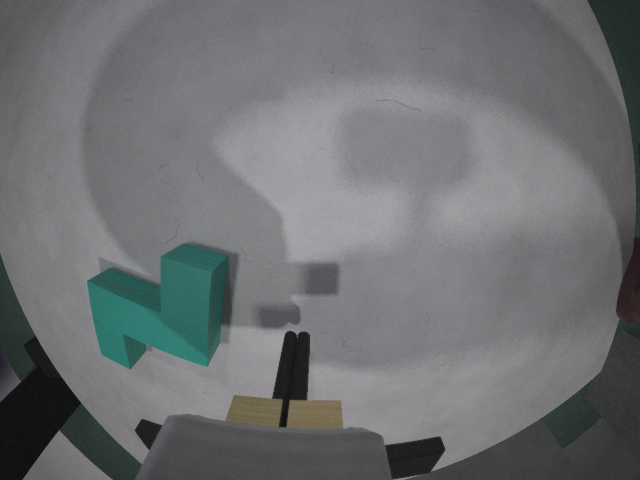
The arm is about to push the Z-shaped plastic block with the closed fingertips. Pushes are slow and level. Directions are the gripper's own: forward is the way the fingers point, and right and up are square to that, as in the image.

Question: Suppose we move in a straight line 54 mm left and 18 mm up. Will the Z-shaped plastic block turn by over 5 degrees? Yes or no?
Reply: Yes

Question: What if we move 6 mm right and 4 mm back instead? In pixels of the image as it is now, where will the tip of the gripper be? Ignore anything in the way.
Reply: [309, 345]

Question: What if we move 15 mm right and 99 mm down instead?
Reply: [325, 447]

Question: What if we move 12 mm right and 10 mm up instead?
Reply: [324, 321]
